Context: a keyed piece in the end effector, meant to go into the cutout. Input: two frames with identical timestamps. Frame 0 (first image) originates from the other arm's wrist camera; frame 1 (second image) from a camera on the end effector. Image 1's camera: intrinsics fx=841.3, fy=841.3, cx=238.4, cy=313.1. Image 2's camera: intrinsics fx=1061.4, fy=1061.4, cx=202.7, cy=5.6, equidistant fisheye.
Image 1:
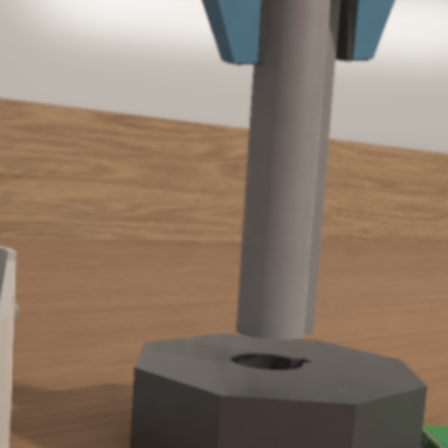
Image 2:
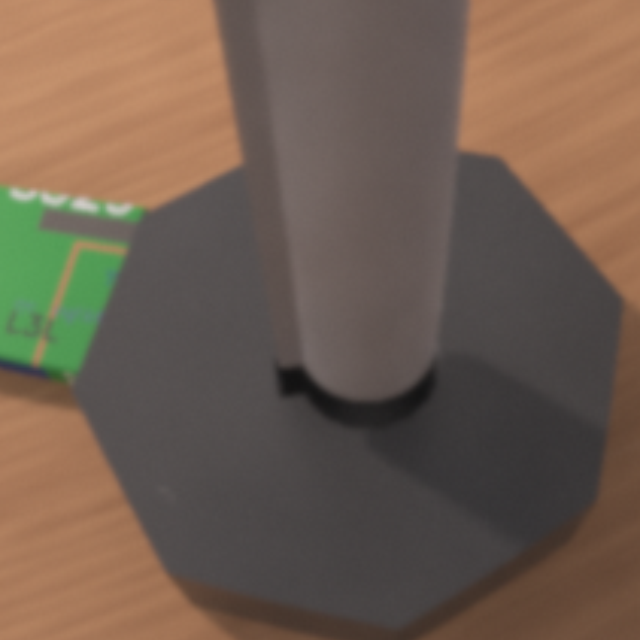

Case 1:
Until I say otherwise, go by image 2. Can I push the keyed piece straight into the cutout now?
Yes. It's lined up and straight, so guide it straight in.
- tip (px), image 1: [269, 332]
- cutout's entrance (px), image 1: [266, 361]
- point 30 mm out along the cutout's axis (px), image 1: [275, 256]
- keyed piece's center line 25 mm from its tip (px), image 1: [276, 244]
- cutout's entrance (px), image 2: [368, 363]
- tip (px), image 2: [367, 337]
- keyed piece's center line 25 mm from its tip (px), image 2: [367, 249]
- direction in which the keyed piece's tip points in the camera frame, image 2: [0.13, 0.68, 0.72]
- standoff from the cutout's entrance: 8.4 mm
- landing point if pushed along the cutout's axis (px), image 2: [368, 361]
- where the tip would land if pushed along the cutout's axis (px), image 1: [267, 361]

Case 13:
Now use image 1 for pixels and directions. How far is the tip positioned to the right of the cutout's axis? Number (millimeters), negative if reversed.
0.1

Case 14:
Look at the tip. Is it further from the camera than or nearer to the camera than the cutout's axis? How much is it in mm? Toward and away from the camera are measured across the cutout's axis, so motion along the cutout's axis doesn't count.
0.3 mm nearer
